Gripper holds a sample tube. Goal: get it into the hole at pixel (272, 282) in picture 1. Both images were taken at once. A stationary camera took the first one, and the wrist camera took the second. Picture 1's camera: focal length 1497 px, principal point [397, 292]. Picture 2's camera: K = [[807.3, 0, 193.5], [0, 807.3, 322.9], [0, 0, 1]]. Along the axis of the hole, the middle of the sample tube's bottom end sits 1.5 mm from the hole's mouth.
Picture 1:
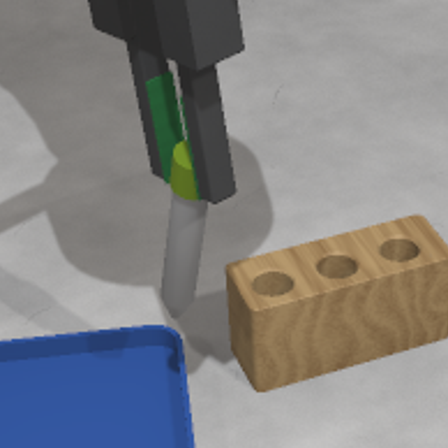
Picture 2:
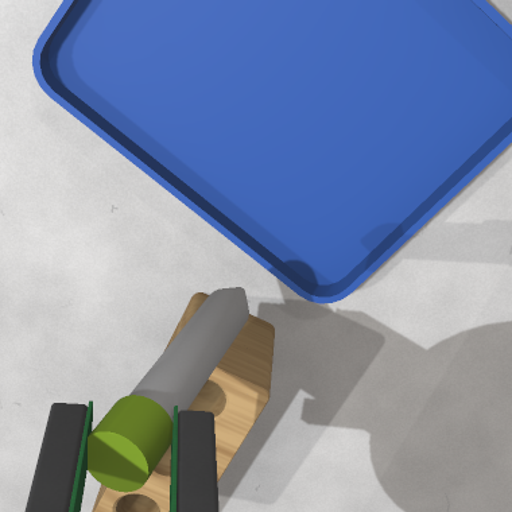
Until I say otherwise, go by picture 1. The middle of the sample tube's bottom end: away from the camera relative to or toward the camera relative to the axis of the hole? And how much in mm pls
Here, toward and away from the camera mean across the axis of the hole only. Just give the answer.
toward, 19.2 mm

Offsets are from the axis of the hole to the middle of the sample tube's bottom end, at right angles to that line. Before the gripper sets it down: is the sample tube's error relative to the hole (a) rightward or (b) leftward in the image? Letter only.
b

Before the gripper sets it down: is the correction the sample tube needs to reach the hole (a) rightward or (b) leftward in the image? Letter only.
a

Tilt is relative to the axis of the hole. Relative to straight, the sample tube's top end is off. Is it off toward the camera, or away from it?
toward

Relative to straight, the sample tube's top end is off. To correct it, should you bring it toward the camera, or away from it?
away

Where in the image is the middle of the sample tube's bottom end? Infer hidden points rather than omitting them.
[174, 315]

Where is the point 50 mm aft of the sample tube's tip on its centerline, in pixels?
[186, 228]

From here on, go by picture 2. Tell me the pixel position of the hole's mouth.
[201, 401]

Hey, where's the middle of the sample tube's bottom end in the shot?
[240, 291]

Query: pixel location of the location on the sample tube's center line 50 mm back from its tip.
[179, 374]

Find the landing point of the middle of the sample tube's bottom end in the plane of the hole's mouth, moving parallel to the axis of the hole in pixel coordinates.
[240, 289]

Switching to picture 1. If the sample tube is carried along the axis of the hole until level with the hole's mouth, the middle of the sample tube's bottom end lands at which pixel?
[175, 318]

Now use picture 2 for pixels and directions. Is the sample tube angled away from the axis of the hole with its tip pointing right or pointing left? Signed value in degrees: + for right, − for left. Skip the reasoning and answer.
14

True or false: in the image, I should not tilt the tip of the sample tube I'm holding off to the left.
False
